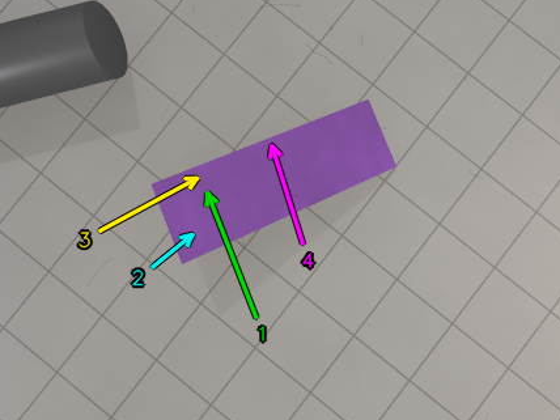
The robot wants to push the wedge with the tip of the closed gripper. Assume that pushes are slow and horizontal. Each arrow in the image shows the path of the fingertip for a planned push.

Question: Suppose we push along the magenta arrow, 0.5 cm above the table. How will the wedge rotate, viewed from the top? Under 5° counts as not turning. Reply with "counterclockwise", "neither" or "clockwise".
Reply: counterclockwise
